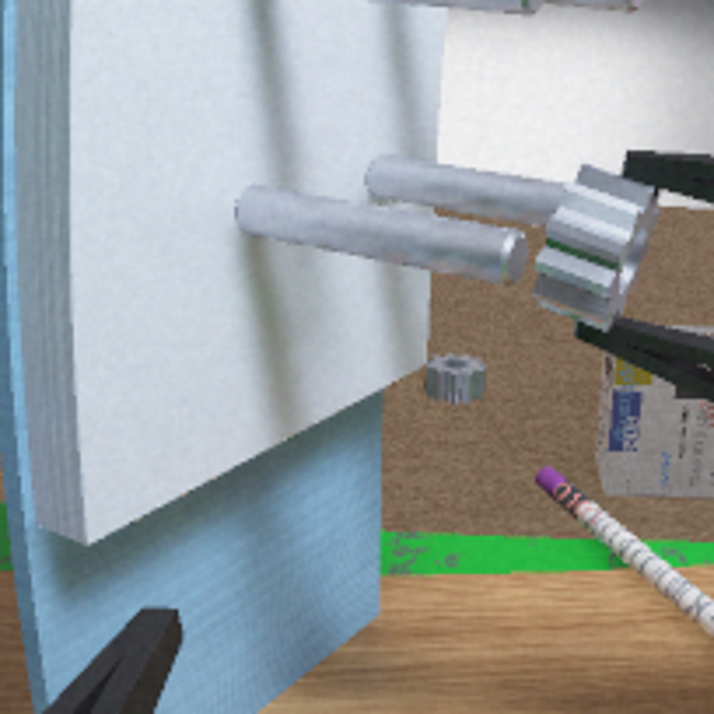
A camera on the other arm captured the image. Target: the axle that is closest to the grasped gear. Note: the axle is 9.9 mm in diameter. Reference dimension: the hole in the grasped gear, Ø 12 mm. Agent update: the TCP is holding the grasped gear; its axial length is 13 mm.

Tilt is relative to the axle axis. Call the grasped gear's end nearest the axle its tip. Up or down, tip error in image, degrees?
Up 10°
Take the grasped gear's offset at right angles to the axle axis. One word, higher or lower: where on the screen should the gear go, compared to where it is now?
lower
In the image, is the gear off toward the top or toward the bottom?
Top
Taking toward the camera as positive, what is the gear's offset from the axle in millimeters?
-2.9 mm
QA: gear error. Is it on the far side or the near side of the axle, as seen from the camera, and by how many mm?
Far side, 2.9 mm
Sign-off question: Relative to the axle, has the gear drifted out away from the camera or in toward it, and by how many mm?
Out away from the camera, 2.9 mm
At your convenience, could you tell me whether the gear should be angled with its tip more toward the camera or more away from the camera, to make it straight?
Away
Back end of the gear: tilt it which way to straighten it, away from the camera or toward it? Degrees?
Toward the camera, 9°
